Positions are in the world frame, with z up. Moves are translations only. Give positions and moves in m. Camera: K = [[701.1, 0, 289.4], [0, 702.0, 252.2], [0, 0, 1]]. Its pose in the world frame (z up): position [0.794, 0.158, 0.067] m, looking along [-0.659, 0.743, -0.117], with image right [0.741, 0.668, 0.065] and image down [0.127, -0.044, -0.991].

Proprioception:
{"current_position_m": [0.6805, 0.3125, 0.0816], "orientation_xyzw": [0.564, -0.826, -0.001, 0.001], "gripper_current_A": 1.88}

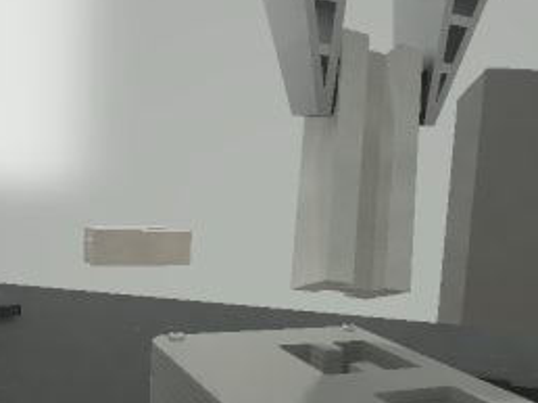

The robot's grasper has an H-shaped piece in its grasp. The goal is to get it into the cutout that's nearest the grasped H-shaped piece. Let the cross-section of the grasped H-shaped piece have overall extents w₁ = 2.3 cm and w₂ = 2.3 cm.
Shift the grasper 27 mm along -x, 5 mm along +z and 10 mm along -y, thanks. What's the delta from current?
[-0.0270, -0.0100, 0.0050]
